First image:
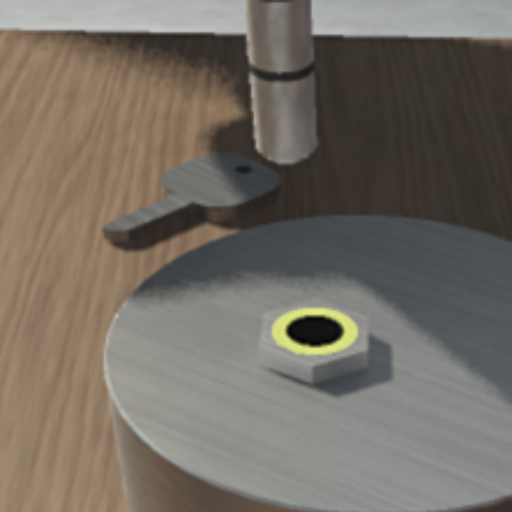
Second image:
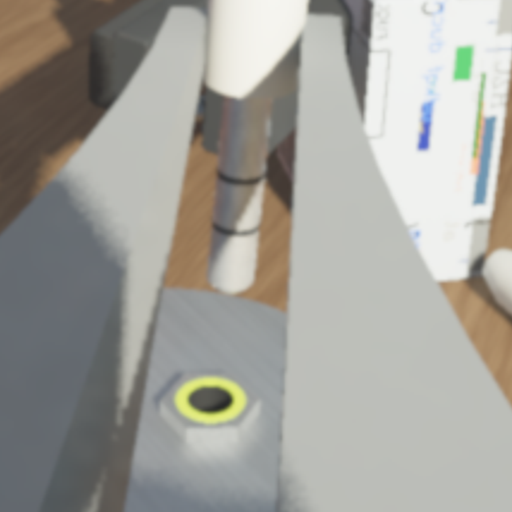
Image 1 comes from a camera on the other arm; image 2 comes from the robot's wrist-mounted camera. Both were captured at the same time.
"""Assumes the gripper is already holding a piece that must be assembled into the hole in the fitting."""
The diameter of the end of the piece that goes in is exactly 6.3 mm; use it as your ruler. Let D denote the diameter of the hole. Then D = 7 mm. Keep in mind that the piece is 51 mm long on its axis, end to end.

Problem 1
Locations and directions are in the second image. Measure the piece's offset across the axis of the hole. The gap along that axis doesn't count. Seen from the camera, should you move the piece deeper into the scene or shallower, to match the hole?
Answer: Deeper
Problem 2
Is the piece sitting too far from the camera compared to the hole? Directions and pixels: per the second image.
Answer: No
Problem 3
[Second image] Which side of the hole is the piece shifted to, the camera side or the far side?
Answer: The camera side, 2.1 mm.
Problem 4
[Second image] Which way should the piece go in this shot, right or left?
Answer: It should go left.
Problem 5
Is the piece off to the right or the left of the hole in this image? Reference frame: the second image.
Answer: The right
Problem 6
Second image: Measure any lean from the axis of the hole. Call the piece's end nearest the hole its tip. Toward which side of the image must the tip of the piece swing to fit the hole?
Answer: Right
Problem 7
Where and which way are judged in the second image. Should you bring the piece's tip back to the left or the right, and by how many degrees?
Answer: The right, 3°
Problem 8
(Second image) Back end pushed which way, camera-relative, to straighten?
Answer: Toward the camera.
